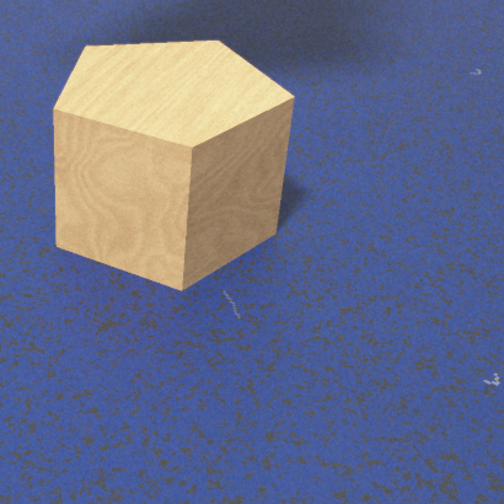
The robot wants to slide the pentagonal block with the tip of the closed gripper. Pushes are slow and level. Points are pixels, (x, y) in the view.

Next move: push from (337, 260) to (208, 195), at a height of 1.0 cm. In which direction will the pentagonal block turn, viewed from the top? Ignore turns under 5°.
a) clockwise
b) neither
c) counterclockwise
c

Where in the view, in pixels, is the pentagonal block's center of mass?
(164, 155)

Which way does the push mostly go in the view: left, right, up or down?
left
